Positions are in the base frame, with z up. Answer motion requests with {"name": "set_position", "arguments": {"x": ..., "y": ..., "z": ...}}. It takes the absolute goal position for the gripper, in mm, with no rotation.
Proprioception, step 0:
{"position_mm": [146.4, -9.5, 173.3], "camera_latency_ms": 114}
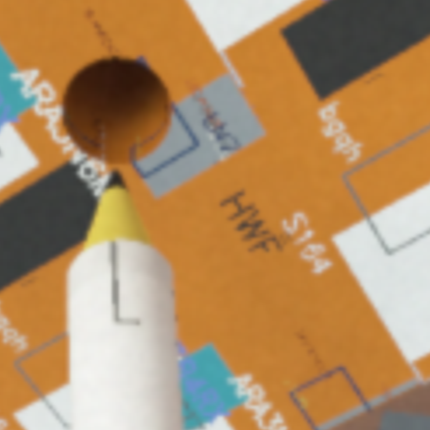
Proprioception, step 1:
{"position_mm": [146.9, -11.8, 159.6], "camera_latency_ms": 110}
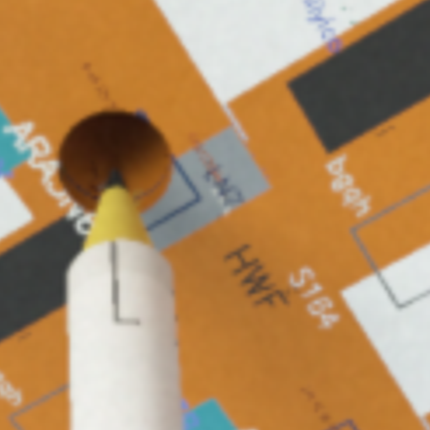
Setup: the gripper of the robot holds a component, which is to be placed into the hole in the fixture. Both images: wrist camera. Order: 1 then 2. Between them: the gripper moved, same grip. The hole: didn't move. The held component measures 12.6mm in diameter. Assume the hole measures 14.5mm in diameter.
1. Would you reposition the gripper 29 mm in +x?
{"name": "set_position", "arguments": {"x": 175.9, "y": -11.8, "z": 159.6}}
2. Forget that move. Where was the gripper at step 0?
[146.4, -9.5, 173.3]
